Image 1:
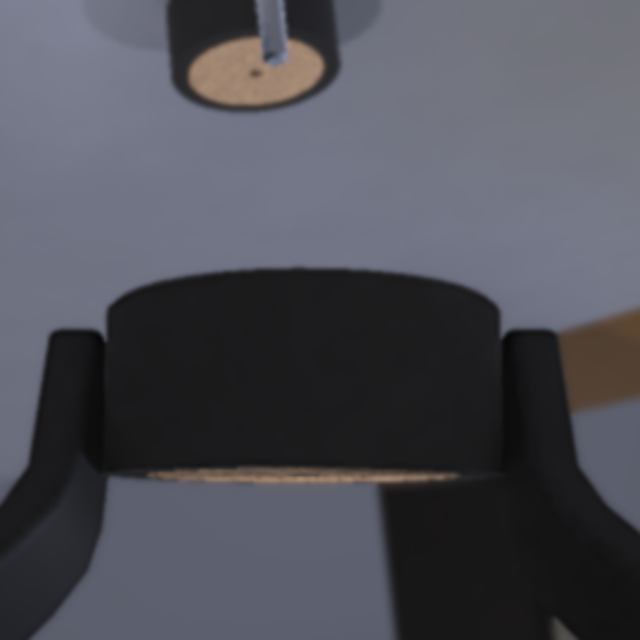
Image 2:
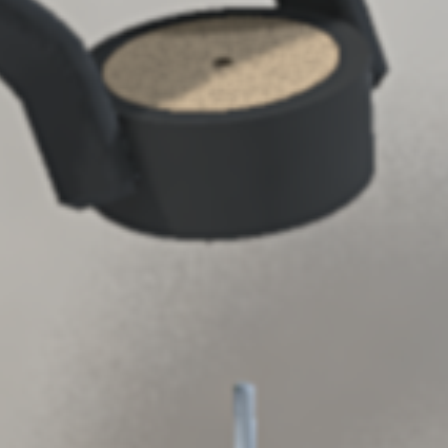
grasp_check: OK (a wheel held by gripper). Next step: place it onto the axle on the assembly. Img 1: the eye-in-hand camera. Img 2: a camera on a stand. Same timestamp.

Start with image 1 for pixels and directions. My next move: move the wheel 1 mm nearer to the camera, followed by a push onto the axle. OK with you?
No. That move goes the wrong way. Swing the wheel's tail end 5.9° to the right and 3.7° nearer to the camera, pivoting on its leading end. Move the wheel 1 mm further from the camera. Then push it straight on.
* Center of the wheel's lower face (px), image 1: (303, 312)
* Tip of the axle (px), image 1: (275, 62)
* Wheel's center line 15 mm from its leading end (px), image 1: (303, 442)
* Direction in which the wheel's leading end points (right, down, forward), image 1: [0.00, -0.99, 0.13]
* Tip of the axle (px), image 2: (243, 384)
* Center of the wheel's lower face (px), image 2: (230, 180)
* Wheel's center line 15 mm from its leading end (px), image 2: (222, 86)
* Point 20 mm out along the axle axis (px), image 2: (238, 260)
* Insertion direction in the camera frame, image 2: [0.06, 0.87, 0.49]
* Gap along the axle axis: 32 mm
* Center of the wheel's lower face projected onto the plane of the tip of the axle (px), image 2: (238, 382)
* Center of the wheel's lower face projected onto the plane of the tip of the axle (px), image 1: (276, 56)
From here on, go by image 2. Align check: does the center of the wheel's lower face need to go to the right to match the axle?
Yes
